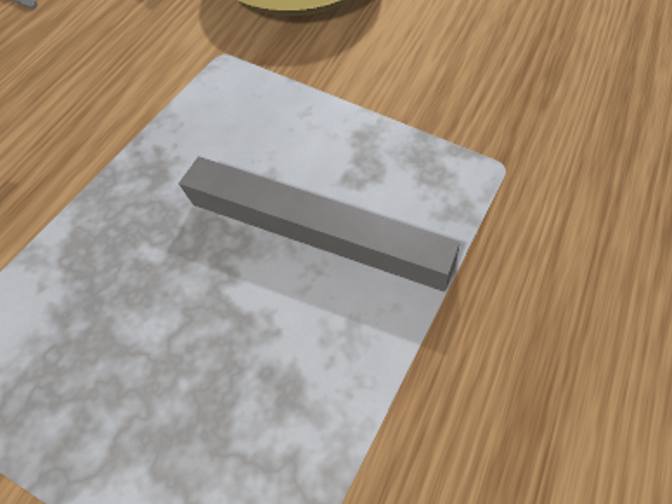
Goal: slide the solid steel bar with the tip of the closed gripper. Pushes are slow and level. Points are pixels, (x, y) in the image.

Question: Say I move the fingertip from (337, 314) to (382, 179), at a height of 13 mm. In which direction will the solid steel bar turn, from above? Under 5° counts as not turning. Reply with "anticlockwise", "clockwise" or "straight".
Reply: anticlockwise
